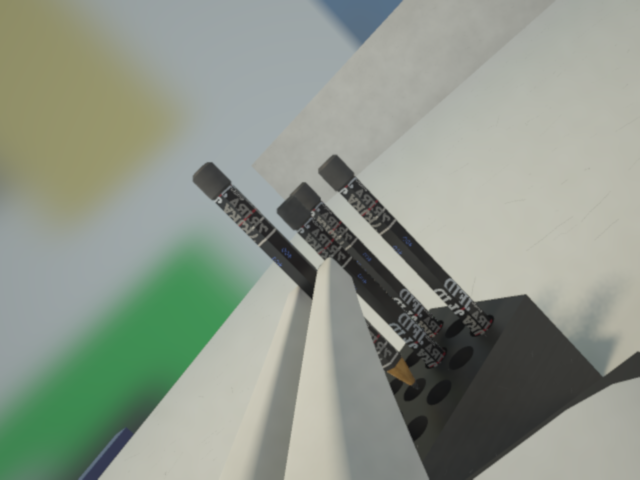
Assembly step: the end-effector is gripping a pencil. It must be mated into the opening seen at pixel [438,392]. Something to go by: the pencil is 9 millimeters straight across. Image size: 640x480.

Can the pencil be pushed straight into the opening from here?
Not yet. Shift the pencil 4.0 mm right and 8.3 mm to the near side. Then guide it straight in.
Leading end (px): (418, 388)
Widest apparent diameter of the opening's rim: 32 px
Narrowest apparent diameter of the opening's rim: 16 px
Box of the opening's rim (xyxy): [426, 379, 451, 405]
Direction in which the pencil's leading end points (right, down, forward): [0.69, 0.71, 0.12]
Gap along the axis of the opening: 1.9 mm
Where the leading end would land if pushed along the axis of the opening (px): (422, 392)
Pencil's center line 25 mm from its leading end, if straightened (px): (369, 339)
